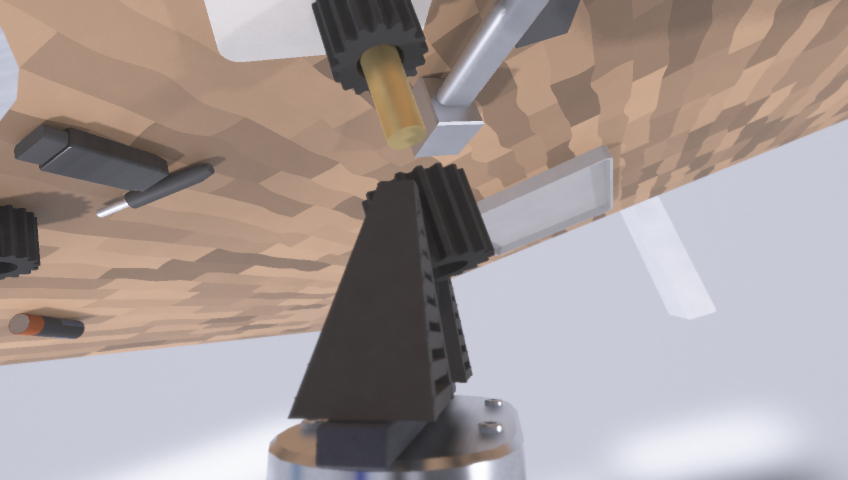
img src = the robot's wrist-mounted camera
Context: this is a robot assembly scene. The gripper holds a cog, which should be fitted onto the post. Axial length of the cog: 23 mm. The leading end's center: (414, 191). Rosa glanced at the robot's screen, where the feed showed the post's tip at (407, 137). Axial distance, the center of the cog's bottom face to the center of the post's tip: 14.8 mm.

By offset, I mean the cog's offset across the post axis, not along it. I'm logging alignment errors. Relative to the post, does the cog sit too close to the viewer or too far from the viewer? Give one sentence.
It sits too far from the viewer.
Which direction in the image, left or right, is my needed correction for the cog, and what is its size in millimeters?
Right, 3 mm
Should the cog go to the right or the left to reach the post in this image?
The right
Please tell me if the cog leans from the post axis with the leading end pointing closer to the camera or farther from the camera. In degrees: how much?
0.3° farther
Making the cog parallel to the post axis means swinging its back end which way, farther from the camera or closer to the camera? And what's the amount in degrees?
0.3° farther
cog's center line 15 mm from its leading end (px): (431, 241)
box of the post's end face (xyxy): [387, 125, 426, 149]
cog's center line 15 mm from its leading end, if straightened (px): (431, 241)
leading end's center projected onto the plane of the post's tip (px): (398, 144)
